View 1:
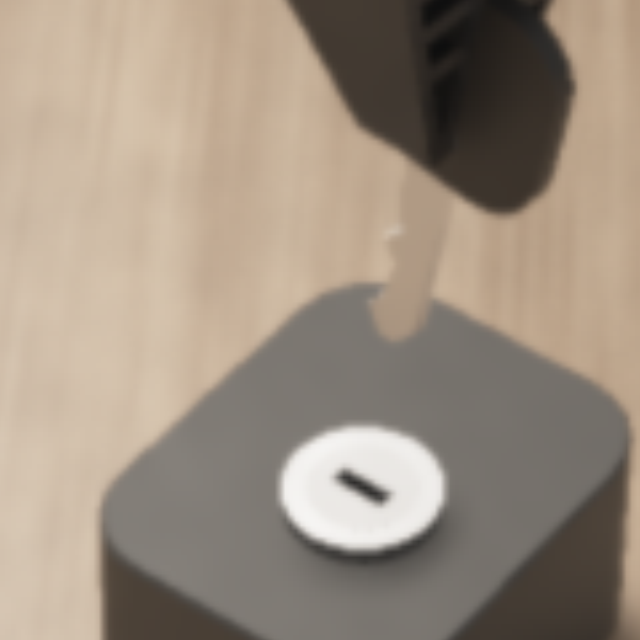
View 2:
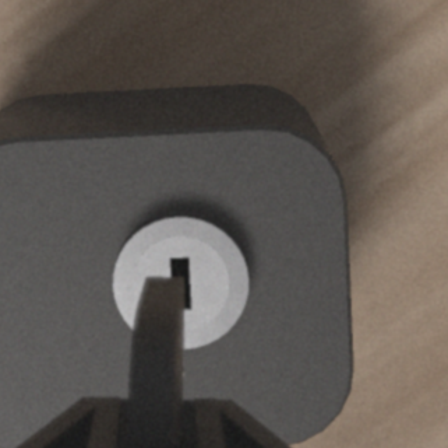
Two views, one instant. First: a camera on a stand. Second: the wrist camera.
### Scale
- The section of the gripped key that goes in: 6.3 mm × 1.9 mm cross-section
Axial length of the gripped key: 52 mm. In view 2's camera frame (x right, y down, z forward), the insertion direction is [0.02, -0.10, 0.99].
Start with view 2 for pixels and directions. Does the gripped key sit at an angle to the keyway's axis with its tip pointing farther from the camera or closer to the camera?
farther

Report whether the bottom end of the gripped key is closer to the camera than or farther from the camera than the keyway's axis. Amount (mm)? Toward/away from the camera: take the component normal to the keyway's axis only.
closer, 3 mm

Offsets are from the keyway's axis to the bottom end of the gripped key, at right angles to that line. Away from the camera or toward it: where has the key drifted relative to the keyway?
Toward it

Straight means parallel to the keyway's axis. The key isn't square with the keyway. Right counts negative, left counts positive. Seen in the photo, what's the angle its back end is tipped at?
2°

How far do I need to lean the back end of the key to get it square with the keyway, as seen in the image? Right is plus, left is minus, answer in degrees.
2°

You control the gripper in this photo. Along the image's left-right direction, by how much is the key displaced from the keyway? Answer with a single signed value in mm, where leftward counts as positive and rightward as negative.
+1 mm

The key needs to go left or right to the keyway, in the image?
Right

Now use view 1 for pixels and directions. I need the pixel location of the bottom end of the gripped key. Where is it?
(391, 332)

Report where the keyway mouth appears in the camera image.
(362, 487)

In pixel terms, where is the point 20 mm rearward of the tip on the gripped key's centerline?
(422, 202)

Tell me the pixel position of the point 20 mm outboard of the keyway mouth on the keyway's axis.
(365, 355)

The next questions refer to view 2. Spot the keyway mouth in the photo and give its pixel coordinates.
(180, 283)

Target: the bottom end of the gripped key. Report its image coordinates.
(175, 340)

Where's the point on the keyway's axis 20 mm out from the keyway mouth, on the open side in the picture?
(181, 348)

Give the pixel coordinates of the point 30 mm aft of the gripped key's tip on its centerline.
(163, 432)

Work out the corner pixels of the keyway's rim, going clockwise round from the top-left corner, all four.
(169, 257), (189, 256), (192, 309), (172, 310)

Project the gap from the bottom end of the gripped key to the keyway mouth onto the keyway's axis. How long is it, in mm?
25 mm

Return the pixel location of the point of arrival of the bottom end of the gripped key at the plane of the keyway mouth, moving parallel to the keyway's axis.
(175, 262)

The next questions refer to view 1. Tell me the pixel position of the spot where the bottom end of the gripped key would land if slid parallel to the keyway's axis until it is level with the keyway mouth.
(387, 496)

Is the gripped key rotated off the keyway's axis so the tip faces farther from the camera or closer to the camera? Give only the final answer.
farther
